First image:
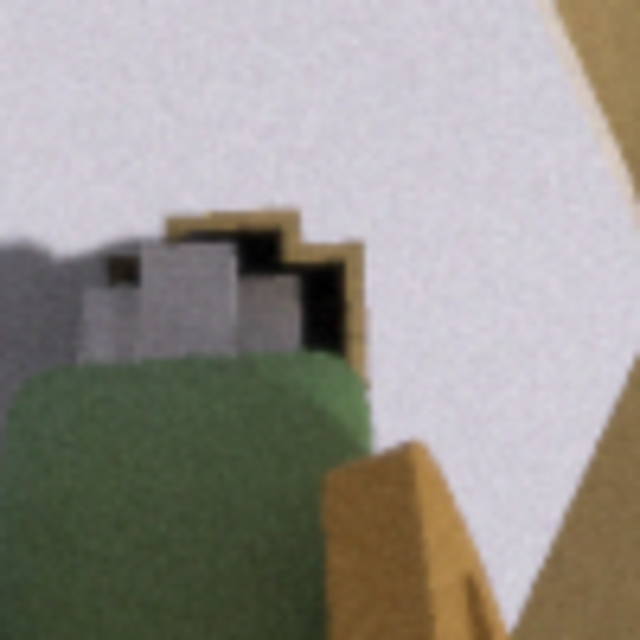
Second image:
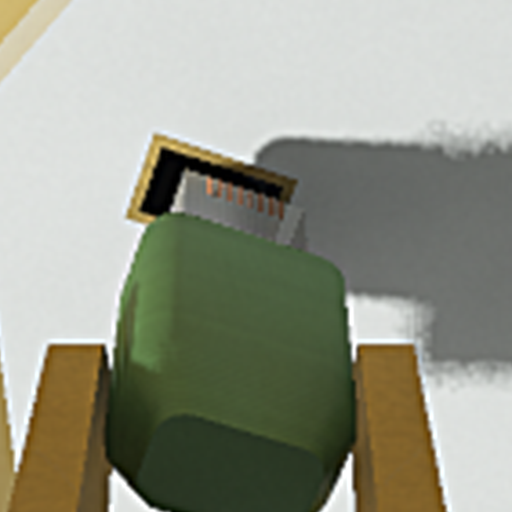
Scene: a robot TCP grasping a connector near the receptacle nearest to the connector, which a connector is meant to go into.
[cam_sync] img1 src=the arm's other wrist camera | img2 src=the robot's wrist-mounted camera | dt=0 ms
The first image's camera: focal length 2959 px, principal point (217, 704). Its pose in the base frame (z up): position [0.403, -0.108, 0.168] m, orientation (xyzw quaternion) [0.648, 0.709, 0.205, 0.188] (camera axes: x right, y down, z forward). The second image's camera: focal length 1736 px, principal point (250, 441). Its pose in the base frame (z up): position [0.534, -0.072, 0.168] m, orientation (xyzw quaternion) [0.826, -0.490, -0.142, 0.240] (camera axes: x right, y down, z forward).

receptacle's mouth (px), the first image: (239, 324)
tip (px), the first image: (195, 335)
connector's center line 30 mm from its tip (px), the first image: (189, 612)
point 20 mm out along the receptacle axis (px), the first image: (241, 495)
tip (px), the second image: (233, 219)
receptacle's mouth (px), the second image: (210, 199)
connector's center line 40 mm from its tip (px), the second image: (230, 451)
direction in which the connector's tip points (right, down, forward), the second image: [0.00, -0.54, 0.84]
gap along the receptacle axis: 1.8 mm
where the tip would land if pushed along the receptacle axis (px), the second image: (233, 210)
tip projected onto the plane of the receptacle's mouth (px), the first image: (195, 320)

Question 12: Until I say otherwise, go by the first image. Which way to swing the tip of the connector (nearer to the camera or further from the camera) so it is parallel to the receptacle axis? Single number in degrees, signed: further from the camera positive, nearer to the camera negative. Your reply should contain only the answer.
0

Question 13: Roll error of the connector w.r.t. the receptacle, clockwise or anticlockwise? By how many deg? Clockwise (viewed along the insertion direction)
0°
